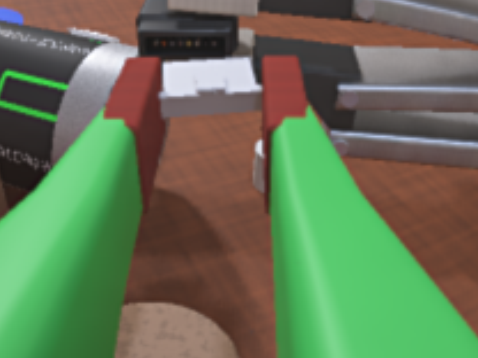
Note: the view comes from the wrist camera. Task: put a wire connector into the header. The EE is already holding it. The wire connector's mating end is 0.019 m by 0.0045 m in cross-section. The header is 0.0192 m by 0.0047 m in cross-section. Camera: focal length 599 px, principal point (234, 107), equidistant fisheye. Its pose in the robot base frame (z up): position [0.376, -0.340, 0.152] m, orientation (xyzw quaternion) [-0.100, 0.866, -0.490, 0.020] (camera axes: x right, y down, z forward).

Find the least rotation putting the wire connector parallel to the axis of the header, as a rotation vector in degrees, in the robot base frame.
[6, 1, -8]
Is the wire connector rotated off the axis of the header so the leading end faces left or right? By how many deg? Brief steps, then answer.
Leading end at (206, 68)
10 mm back along its center line: (210, 93)
If it were straight, that would be at (203, 88)
The difference has a component of 7.0 px right
At about 4.83 px/mm, that's 7.0 / 4.83 = 1.4 mm
Its tail end leans asin(1.4 / 10) = 8° that way, so its leading end points left
Final answer: Left, 8 degrees
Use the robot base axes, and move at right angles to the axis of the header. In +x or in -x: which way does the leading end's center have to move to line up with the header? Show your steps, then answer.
Move right ≈ -6.0 mm, along [-0.98, -0.17, -0.13]
Move away from the camera ≈ 0.2 mm, along [0.12, 0.07, -0.99]
x: -6.0 × -0.98 + 0.2 × 0.12 = 5.9 mm
Final answer: +x
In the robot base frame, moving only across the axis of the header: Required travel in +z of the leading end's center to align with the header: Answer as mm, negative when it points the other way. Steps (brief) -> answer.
Move right ≈ -6.0 mm, along [-0.98, -0.17, -0.13]
Move away from the camera ≈ 0.2 mm, along [0.12, 0.07, -0.99]
z: -6.0 × -0.13 + 0.2 × -0.99 = 0.6 mm
Final answer: 0.6
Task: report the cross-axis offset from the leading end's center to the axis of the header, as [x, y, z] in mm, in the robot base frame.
[5.9, 1.0, 0.6]
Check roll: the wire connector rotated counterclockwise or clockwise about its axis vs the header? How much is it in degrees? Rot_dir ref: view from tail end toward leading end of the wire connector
0 degrees
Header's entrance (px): (184, 45)
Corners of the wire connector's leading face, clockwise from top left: (163, 62), (249, 56), (249, 74), (164, 79)
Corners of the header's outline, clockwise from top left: (143, 37), (224, 36), (224, 54), (144, 55)
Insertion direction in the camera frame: [0.01, -0.48, 0.88]
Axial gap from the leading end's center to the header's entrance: 10.5 mm
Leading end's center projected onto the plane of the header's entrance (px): (209, 49)
